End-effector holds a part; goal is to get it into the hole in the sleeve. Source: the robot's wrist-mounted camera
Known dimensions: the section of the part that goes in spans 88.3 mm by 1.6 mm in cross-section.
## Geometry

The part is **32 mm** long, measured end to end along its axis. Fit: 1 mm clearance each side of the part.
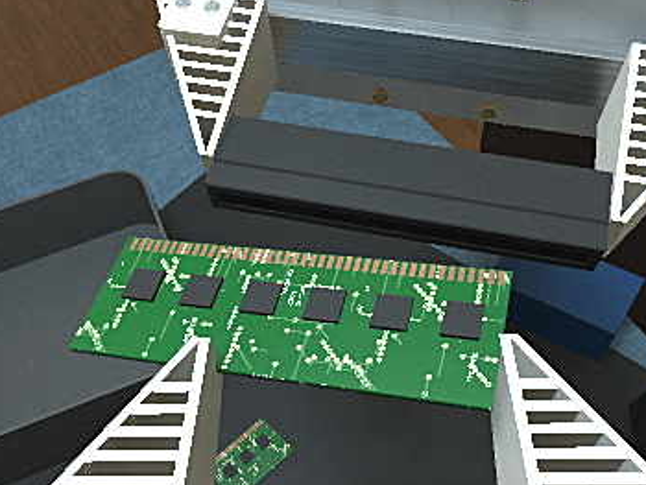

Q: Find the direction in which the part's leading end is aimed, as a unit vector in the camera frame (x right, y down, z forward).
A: [0.24, -0.85, 0.47]

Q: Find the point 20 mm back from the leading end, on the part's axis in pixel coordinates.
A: (280, 327)

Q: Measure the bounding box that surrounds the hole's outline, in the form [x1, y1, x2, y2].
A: [217, 192, 589, 264]

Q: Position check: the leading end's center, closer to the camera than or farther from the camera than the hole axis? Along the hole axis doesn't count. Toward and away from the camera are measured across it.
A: closer

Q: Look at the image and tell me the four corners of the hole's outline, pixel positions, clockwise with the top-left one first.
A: (217, 192), (589, 255), (584, 264), (220, 202)

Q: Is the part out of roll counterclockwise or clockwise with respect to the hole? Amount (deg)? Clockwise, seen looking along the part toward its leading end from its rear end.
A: 8° counterclockwise

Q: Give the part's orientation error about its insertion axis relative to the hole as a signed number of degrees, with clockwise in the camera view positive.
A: -8°

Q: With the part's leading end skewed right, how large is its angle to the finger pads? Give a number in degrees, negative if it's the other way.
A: 14

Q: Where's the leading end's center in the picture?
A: (306, 254)

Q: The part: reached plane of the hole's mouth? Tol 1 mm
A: no

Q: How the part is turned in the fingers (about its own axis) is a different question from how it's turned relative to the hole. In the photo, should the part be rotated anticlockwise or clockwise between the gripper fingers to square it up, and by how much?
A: It should be rotated 7° clockwise between the fingers.

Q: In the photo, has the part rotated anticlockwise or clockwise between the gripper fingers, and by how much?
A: It has rotated 7° anticlockwise between the fingers.

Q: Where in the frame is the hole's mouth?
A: (396, 227)

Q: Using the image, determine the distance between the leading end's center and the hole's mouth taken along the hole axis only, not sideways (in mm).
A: 17.5

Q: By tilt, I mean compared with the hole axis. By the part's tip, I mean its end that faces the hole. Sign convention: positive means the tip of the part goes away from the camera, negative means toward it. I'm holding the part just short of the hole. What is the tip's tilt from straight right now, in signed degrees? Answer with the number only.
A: 6

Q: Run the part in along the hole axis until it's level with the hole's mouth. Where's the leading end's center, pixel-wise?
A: (325, 192)

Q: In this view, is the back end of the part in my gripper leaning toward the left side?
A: Yes
